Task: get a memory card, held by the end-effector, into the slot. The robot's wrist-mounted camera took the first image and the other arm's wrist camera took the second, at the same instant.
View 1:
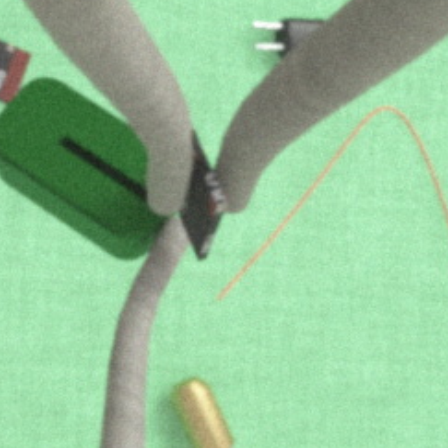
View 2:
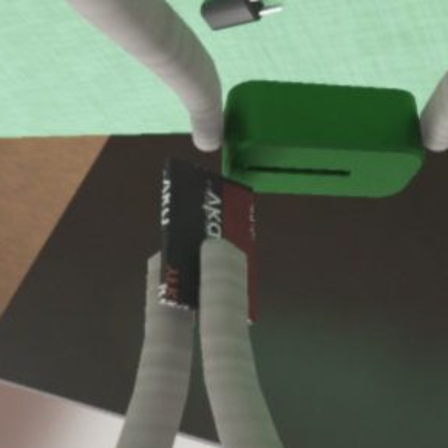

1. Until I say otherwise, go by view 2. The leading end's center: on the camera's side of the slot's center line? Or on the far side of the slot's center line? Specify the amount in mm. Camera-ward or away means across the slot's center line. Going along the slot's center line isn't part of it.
3 mm to the camera's side
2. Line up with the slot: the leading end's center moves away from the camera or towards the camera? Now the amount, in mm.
3 mm away
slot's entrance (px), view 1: (105, 167)
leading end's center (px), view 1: (181, 211)
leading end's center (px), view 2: (210, 173)
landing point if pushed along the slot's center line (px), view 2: (210, 169)
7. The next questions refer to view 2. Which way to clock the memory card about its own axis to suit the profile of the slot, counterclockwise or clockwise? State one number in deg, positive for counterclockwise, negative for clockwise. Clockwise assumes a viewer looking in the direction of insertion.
34
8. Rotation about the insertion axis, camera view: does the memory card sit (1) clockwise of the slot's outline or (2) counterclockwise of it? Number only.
1
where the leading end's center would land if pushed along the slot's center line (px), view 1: (181, 213)
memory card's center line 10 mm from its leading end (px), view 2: (210, 213)
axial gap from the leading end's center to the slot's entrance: 1 mm
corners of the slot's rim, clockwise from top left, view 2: (246, 166), (352, 171), (349, 176), (245, 171)
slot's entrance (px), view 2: (298, 171)
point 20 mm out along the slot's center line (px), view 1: (104, 125)
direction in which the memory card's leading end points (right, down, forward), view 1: [-0.01, 0.31, 0.95]
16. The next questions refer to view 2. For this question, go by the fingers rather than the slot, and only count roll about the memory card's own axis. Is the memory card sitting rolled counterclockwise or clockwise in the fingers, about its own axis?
counterclockwise
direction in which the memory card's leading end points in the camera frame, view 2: [-0.02, -0.88, 0.47]
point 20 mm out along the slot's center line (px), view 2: (304, 253)
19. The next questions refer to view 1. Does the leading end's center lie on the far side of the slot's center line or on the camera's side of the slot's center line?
camera's side
